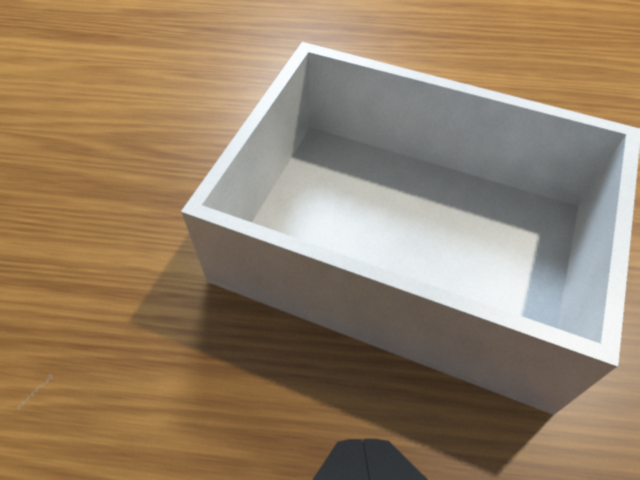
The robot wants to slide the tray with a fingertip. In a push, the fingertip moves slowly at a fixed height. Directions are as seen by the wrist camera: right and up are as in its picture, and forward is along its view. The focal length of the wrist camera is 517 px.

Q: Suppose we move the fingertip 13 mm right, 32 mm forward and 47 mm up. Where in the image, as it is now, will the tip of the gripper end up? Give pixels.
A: (399, 241)

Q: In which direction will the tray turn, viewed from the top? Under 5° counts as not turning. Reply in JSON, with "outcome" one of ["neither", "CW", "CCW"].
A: {"outcome": "neither"}
